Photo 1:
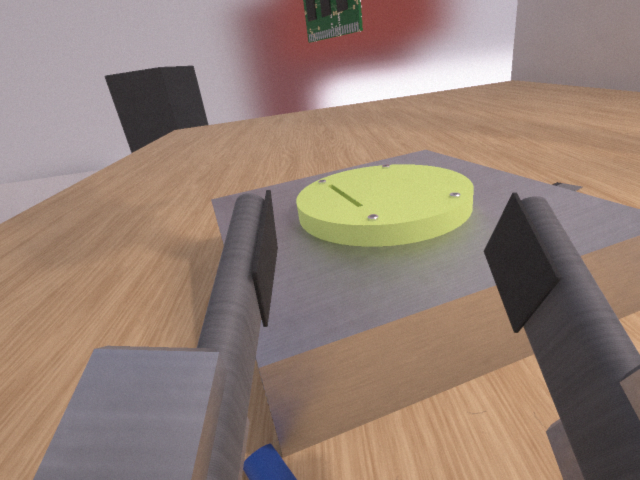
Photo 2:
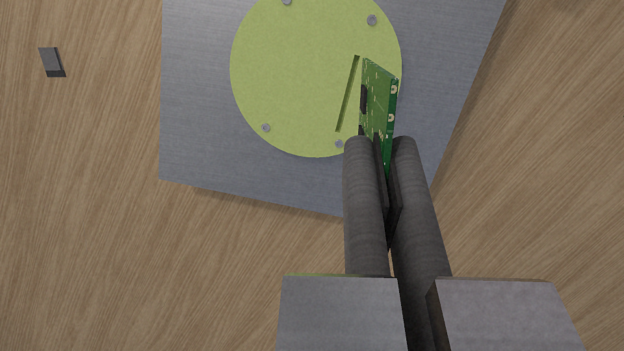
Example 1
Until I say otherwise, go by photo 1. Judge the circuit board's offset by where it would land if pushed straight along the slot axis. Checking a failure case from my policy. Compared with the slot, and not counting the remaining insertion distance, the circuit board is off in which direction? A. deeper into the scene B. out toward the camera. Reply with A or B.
B

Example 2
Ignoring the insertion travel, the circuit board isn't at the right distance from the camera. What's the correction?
Move it farther from the camera.

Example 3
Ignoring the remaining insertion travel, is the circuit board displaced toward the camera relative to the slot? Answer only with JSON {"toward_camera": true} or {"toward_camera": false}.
{"toward_camera": true}

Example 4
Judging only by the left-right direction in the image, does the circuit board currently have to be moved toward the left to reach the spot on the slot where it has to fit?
Yes

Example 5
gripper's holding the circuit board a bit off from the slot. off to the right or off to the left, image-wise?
to the right
